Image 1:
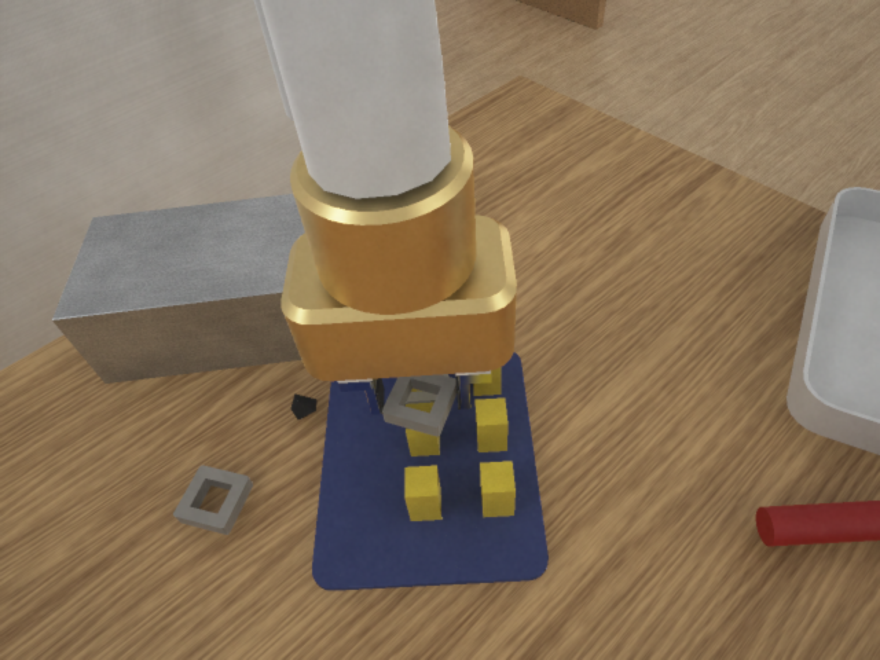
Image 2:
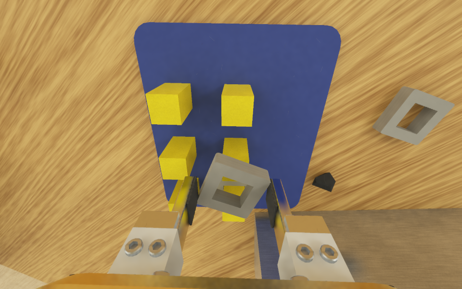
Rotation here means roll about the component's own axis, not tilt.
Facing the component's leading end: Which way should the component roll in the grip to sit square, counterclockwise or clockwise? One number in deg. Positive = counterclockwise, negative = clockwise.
-21

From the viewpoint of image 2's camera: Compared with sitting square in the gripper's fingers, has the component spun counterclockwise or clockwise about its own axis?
clockwise

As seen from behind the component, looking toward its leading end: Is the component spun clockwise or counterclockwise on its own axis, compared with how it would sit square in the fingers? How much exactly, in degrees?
clockwise, 21°

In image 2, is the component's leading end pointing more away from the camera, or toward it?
away
